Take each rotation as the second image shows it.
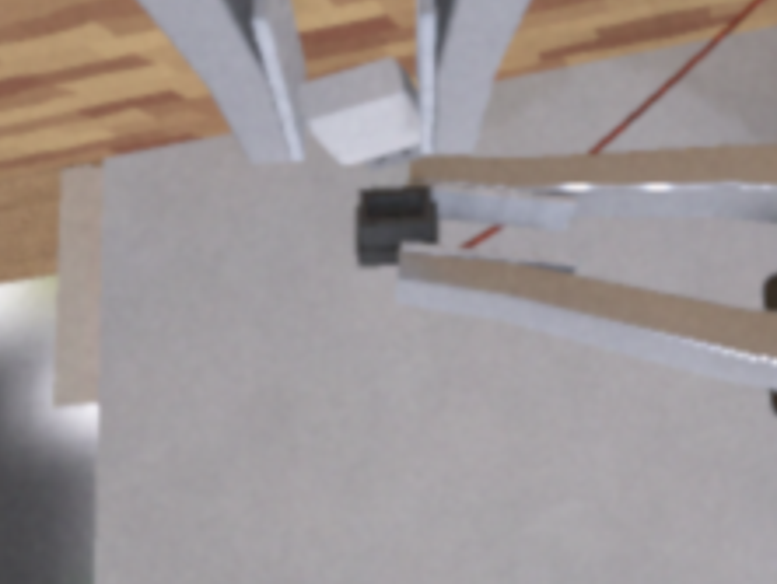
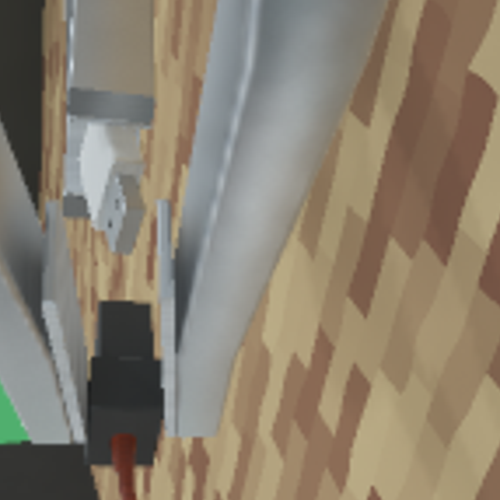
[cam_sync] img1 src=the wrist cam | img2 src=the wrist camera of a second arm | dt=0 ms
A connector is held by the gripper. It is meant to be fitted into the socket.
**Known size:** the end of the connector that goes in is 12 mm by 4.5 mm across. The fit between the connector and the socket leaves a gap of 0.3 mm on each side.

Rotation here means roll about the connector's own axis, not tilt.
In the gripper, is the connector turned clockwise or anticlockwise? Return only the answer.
clockwise
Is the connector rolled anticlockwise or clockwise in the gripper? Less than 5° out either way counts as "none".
clockwise
